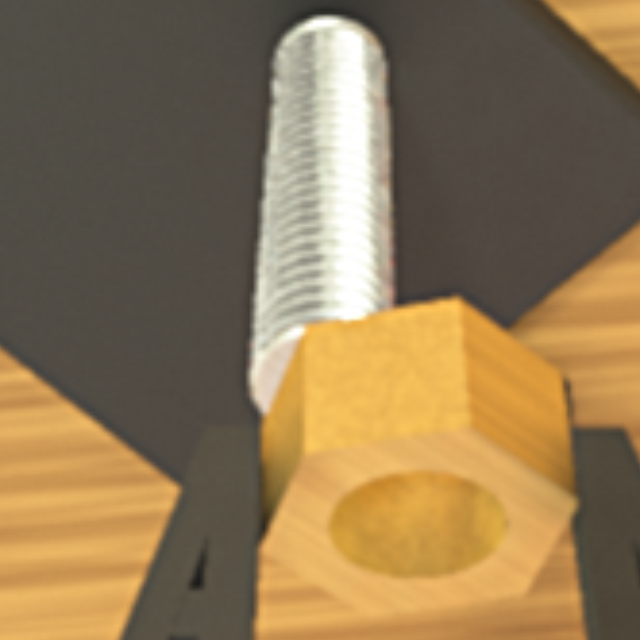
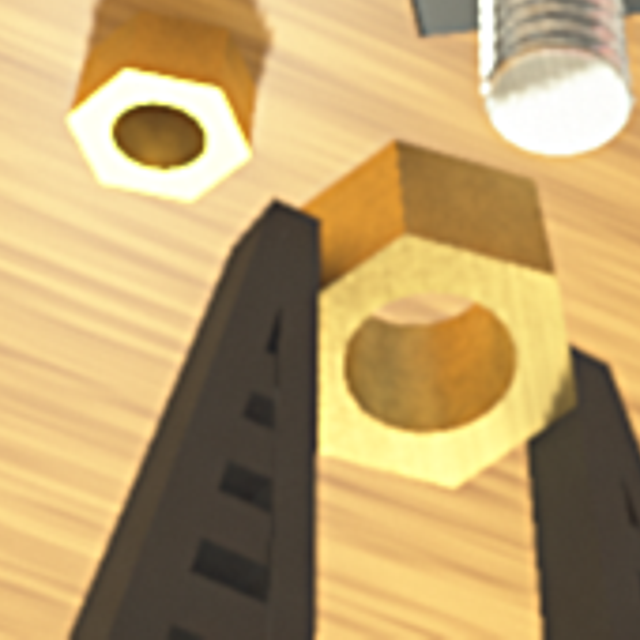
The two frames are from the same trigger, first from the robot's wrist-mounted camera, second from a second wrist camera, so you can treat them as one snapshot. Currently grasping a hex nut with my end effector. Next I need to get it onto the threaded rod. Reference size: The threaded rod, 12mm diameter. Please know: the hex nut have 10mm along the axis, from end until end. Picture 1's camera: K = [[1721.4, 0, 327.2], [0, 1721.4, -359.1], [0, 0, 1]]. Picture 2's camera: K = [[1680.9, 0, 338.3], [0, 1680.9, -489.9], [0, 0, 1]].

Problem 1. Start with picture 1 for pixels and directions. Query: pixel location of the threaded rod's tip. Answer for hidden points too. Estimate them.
(323, 386)

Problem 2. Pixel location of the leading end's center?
(410, 393)

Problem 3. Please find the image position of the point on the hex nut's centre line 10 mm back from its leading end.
(417, 523)

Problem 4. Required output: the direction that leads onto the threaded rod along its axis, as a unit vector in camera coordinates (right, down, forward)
[0.01, -0.31, 0.95]

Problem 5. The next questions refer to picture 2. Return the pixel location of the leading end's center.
(417, 258)

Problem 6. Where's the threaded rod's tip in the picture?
(558, 104)

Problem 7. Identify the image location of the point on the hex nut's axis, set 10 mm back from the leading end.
(429, 362)

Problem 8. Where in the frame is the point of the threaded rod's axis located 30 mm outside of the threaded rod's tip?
(583, 471)

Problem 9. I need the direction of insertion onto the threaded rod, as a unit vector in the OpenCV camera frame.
[0.06, -0.47, 0.88]

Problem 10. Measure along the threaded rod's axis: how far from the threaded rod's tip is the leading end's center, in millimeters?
11.5 mm

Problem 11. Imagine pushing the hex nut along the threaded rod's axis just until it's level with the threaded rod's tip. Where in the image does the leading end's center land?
(420, 136)

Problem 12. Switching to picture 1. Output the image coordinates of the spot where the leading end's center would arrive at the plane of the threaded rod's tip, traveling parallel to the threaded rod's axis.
(405, 288)

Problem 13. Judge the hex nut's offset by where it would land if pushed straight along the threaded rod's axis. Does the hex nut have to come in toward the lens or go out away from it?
out

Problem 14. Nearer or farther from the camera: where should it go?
farther

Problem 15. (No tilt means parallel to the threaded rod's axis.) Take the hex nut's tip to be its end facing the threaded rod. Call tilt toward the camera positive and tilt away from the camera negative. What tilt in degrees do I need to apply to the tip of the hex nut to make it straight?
-12.1°

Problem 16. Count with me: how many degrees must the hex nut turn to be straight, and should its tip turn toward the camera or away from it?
12.1 degrees, away from the camera.

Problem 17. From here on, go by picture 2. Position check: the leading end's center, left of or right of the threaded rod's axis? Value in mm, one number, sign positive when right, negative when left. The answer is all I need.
-11.1

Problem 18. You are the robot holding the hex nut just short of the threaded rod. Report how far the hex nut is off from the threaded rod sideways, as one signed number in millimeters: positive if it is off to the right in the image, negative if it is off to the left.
-11.1 mm
